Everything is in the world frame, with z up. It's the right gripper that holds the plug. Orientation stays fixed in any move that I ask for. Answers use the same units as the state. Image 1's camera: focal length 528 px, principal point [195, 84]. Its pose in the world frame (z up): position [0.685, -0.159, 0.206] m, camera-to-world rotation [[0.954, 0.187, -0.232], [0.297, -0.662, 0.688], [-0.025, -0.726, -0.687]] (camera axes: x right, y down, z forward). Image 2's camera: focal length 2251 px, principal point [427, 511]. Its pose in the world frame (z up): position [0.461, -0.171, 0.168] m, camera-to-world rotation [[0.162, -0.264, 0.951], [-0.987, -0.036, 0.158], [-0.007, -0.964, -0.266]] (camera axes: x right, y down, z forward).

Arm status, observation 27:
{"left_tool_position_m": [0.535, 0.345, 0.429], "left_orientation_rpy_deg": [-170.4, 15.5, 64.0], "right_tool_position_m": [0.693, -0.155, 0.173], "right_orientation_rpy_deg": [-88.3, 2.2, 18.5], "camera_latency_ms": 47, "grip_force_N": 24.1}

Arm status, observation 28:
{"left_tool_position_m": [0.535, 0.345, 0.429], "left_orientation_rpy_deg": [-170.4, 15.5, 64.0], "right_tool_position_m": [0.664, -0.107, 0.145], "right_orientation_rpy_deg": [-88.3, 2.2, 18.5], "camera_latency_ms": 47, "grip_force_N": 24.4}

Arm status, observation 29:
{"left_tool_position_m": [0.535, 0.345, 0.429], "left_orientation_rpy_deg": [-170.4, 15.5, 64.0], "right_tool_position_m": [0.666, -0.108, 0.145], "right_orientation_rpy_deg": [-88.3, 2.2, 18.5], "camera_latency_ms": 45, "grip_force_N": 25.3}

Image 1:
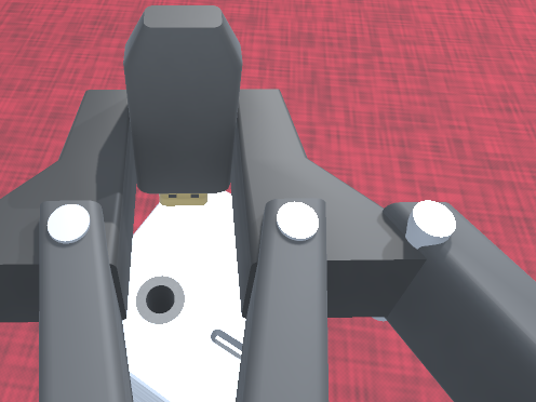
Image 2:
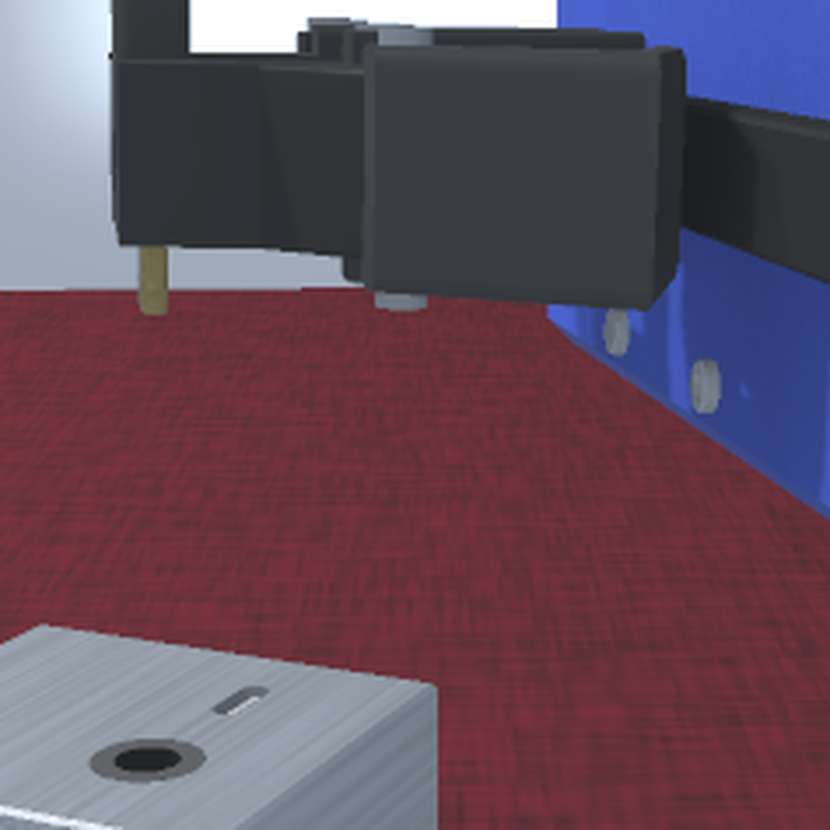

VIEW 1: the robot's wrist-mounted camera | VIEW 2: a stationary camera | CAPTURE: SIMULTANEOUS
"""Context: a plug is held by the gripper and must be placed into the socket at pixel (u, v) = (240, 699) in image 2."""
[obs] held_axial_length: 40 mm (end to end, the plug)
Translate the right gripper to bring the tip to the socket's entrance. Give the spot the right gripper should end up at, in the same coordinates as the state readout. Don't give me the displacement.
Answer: [0.676, -0.113, 0.102]

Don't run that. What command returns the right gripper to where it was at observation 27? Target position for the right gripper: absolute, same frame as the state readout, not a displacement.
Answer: [0.693, -0.155, 0.173]

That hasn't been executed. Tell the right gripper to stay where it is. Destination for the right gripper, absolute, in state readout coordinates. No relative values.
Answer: [0.666, -0.108, 0.145]
